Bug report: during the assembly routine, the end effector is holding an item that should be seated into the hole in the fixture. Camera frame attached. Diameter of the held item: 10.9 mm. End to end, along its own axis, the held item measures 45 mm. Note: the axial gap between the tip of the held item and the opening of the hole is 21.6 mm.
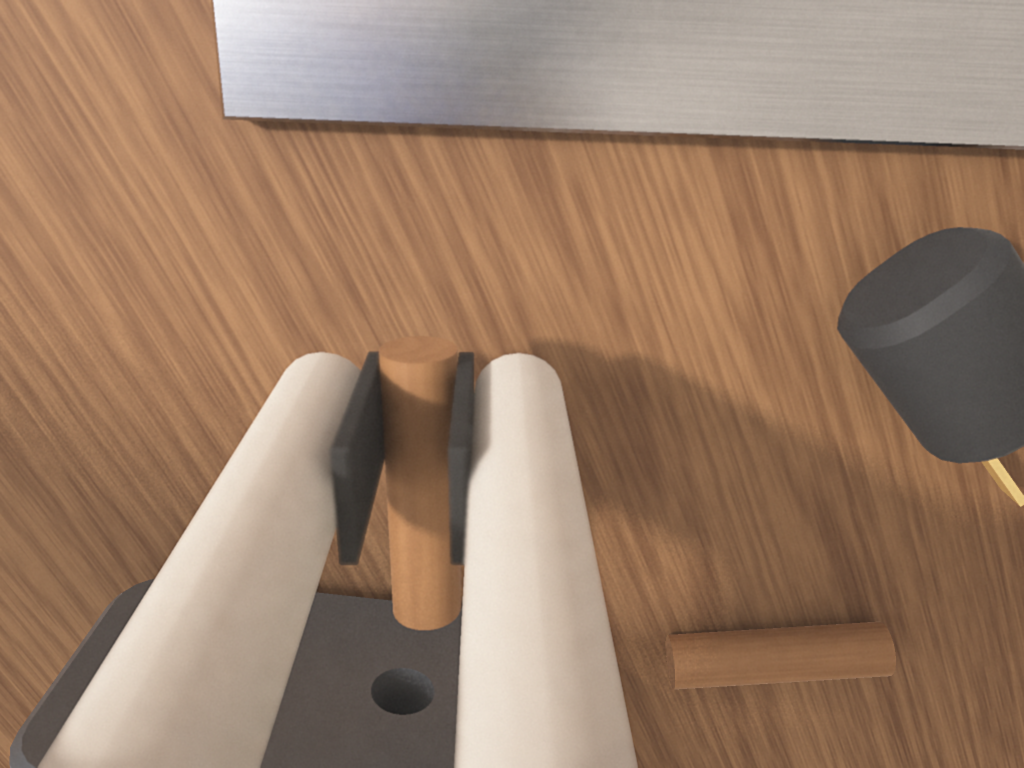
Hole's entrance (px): [402, 690]
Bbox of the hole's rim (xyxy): [370, 668, 434, 714]
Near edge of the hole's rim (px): [399, 714]
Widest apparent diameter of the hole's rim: 64 px
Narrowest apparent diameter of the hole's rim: 47 px
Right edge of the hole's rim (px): [434, 693]
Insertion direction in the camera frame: [-0.14, 0.91, 0.39]
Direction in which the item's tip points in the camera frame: [-0.02, 0.92, 0.40]
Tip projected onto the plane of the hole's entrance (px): [414, 709]
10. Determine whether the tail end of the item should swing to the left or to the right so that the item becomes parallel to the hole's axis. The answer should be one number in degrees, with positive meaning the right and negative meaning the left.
7
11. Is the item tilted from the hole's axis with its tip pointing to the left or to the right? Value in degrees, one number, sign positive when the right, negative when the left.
7
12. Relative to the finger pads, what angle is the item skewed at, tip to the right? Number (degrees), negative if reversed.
0
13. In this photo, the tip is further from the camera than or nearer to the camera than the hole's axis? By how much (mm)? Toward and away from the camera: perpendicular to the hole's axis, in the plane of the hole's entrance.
4 mm nearer
